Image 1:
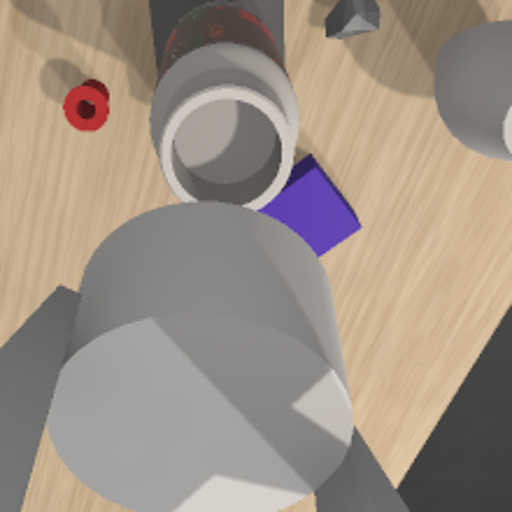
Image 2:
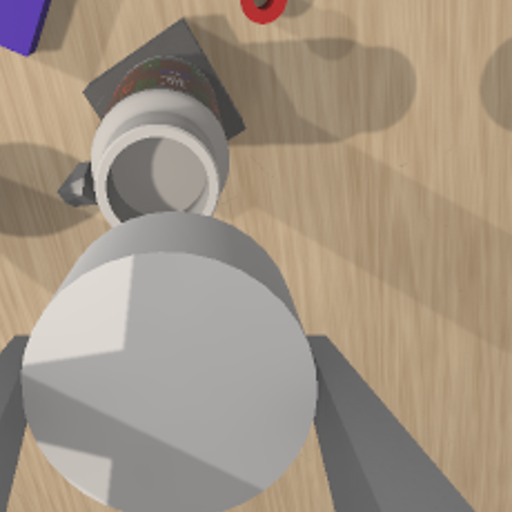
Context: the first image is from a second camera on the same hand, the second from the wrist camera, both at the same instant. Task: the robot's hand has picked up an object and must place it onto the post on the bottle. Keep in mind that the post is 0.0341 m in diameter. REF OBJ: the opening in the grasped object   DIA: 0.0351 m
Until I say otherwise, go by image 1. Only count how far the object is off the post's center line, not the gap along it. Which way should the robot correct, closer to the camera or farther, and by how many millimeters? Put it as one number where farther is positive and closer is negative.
+2 mm

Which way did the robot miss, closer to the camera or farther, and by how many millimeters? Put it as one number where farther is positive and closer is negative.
-2 mm

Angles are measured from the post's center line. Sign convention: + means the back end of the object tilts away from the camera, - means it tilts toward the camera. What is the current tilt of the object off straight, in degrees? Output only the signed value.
+7.4

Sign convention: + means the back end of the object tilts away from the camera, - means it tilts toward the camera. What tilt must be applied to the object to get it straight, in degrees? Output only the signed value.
-7.4

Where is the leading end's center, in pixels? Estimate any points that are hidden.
[205, 311]

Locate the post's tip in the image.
[226, 155]

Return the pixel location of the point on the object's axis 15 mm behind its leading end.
[201, 378]

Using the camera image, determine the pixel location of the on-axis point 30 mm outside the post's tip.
[229, 201]

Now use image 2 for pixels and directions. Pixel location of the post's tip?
[157, 188]

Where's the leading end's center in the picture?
[175, 327]

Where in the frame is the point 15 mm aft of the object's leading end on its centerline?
[171, 364]

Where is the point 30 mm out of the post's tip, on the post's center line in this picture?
[153, 227]

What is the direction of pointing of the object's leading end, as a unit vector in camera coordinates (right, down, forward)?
[0.05, -0.35, 0.94]

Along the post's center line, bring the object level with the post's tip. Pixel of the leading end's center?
[177, 186]

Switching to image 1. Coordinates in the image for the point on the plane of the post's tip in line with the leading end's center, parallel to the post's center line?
[206, 148]

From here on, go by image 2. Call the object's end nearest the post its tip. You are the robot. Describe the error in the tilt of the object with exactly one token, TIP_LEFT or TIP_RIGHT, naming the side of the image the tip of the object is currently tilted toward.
TIP_RIGHT

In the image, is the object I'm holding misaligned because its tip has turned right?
Yes
